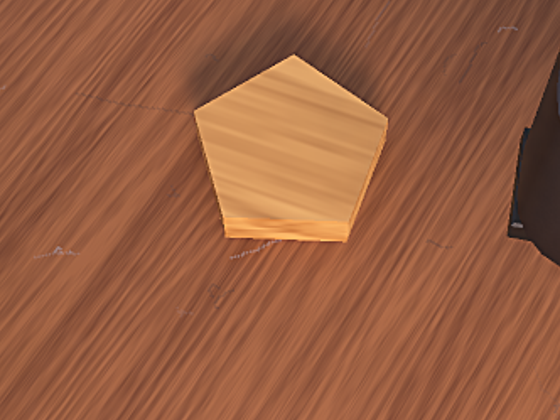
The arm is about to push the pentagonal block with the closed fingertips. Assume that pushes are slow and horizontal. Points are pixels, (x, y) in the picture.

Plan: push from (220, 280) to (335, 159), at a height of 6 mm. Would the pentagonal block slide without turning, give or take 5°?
No.
